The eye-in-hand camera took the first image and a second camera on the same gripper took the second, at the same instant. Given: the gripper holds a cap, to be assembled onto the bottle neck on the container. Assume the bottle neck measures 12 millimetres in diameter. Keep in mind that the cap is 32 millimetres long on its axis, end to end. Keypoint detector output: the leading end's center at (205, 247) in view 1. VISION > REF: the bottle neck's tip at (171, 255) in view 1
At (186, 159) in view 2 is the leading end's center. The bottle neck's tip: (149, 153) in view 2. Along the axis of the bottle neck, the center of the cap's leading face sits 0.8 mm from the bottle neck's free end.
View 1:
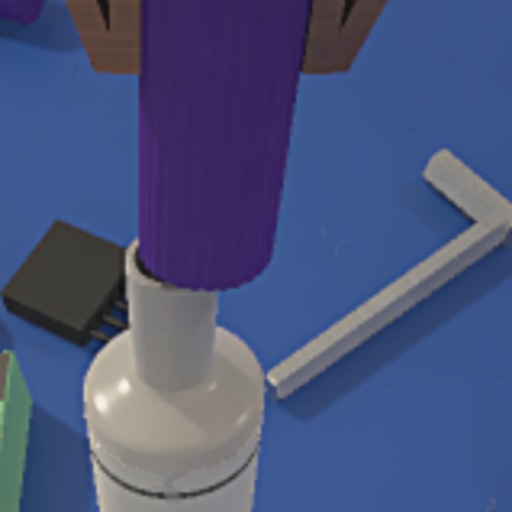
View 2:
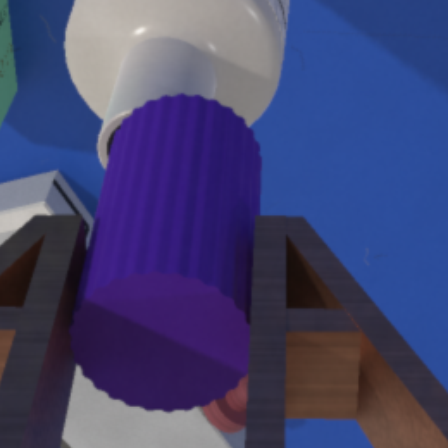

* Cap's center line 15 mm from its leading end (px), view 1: (216, 107)
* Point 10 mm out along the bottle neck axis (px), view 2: (136, 208)
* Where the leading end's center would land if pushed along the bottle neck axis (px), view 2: (187, 155)
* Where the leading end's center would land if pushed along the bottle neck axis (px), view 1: (205, 254)
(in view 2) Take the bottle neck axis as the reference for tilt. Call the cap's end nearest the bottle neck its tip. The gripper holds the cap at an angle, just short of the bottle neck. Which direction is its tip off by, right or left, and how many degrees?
Left, 2 degrees
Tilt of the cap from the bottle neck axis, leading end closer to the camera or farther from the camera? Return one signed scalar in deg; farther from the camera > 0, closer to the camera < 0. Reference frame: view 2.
4
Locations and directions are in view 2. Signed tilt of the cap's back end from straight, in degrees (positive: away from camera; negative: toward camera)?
-4°
